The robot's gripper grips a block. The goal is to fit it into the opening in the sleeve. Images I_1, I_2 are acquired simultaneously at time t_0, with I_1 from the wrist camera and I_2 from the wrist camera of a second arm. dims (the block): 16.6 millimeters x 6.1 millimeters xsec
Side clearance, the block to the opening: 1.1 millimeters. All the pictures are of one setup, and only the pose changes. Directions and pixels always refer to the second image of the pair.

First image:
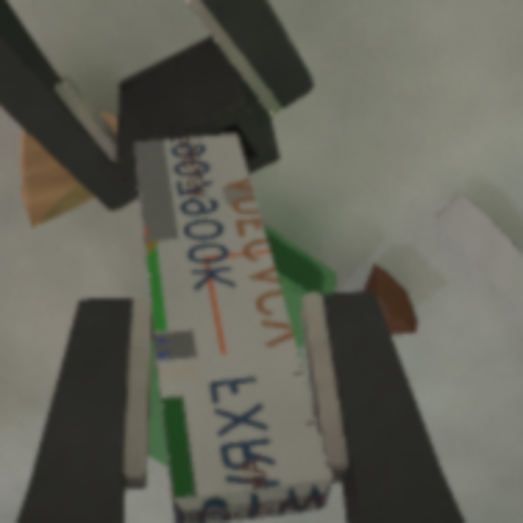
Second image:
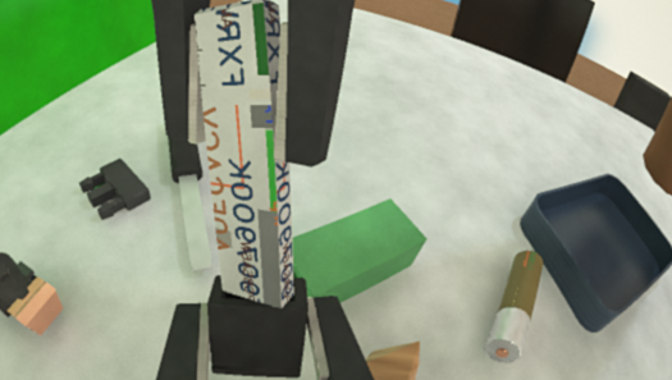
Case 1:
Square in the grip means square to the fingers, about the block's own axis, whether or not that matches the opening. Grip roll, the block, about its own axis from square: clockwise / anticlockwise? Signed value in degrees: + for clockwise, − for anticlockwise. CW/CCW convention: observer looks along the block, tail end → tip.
0
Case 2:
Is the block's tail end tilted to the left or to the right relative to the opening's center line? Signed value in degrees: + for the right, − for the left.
-4
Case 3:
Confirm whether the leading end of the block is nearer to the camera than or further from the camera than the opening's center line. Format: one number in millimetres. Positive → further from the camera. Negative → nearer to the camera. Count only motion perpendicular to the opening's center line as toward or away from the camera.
-5
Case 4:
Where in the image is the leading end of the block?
[257, 295]

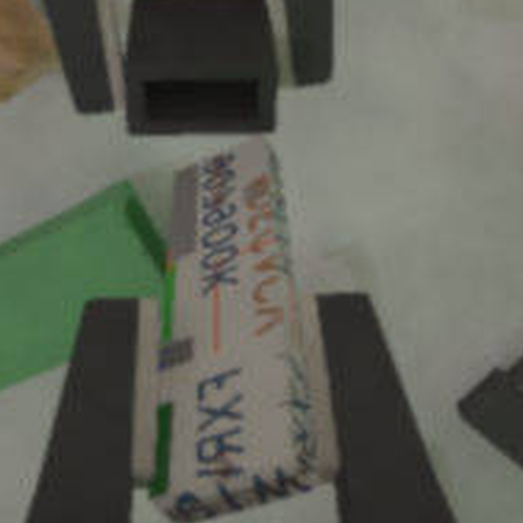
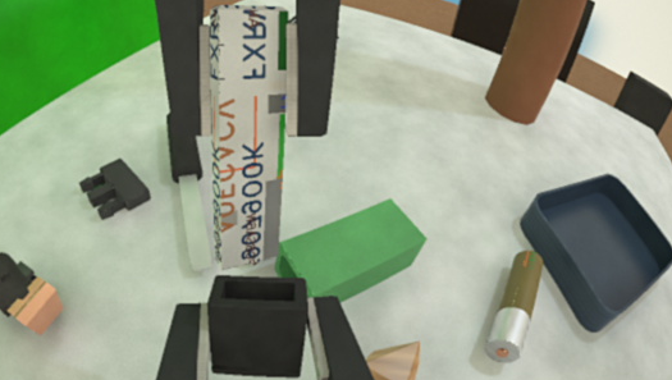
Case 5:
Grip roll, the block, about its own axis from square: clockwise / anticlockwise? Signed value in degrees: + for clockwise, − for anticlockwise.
-27
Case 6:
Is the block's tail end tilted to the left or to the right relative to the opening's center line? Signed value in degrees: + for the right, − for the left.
1
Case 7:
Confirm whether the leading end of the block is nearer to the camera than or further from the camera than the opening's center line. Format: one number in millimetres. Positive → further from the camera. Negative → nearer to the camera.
11
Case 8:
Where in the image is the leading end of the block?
[246, 259]

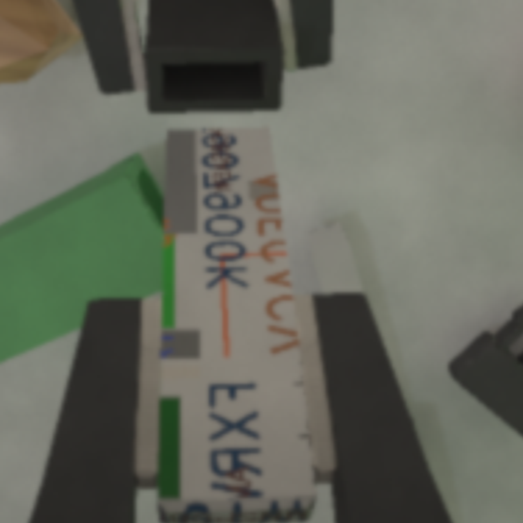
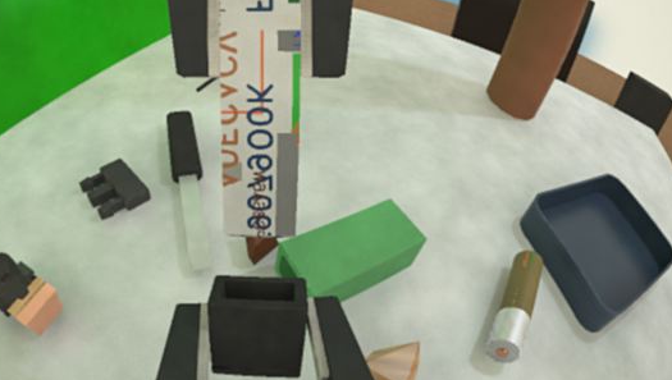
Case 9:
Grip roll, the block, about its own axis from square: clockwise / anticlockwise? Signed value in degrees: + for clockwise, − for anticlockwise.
0
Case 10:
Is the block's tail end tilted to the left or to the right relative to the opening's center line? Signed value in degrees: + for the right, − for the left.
0
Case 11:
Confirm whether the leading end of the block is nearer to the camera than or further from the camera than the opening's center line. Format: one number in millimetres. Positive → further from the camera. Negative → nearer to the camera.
0
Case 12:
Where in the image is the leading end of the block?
[260, 233]

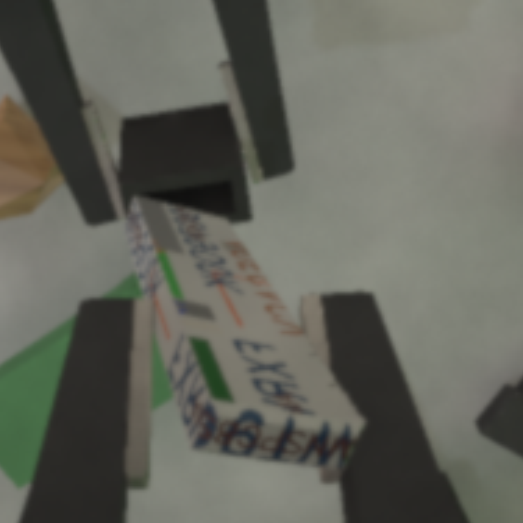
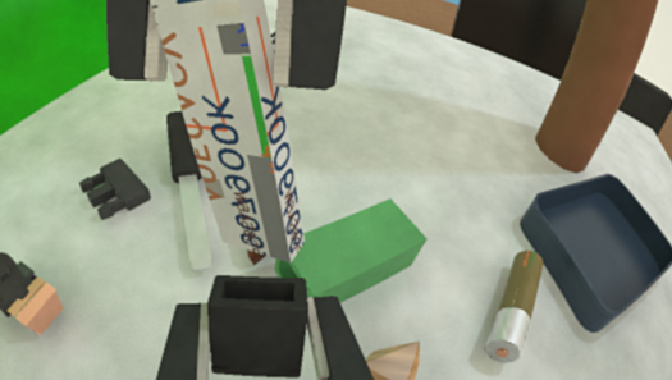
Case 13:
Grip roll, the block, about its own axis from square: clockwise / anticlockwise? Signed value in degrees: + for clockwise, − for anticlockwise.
19
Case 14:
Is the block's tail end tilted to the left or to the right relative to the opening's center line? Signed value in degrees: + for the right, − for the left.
-10
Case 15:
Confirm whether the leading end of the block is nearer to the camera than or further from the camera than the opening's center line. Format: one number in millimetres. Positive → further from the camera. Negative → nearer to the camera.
-11
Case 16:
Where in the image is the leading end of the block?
[263, 245]
